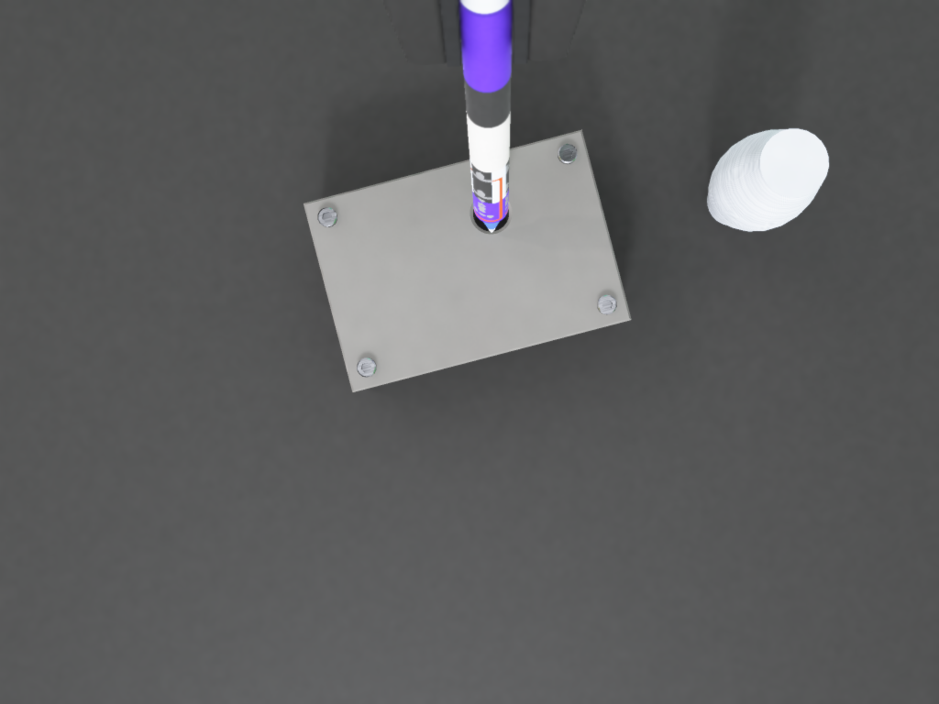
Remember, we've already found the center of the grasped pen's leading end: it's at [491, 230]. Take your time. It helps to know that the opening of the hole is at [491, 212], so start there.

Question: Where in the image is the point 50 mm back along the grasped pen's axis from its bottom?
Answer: [489, 142]
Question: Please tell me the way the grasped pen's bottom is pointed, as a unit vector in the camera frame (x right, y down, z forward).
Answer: [0.03, 0.24, 0.97]
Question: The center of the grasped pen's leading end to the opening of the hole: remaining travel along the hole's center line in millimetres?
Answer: Unclear when looking along the axis: probably 0 to 13 mm. A side view would settle it.
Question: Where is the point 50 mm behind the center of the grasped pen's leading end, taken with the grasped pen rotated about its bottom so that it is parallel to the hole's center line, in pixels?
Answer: [493, 198]
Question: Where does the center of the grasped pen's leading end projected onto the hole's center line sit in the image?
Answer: [491, 211]
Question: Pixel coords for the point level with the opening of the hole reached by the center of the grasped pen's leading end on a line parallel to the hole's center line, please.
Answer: [491, 231]
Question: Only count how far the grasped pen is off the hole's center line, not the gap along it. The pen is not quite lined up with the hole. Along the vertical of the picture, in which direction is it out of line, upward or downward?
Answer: Downward
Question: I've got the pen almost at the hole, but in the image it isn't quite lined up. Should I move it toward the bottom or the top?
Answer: top
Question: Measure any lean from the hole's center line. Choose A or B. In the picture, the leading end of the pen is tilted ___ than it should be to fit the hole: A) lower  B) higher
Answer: A
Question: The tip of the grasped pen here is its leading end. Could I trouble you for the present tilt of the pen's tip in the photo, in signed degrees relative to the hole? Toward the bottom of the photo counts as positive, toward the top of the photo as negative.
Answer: +14°
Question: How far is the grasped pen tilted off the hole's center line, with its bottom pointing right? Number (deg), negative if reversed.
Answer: 1
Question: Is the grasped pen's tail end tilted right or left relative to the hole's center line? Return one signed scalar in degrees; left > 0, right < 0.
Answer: 1
